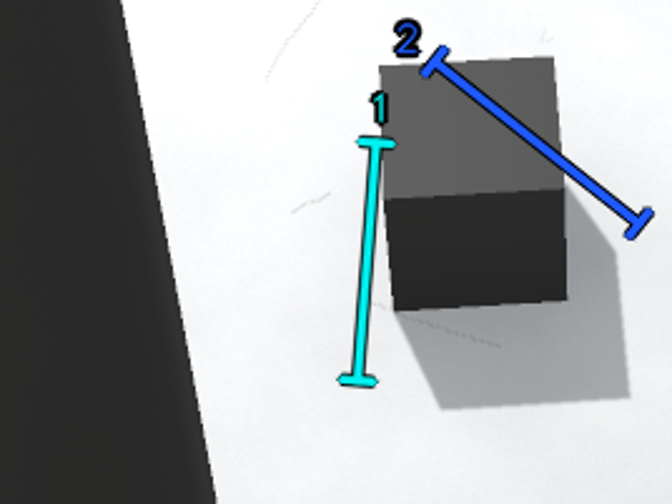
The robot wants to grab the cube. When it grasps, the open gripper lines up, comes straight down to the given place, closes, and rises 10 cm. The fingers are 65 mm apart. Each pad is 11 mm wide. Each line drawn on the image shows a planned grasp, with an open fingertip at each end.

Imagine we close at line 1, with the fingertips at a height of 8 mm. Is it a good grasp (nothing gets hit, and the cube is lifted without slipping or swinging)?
No.
